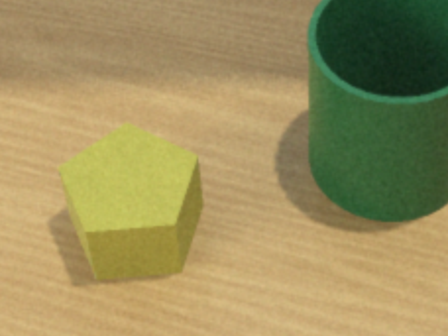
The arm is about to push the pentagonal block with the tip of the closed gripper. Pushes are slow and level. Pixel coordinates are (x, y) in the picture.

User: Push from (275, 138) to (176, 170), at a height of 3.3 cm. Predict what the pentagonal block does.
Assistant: It slides along with almost no turn.
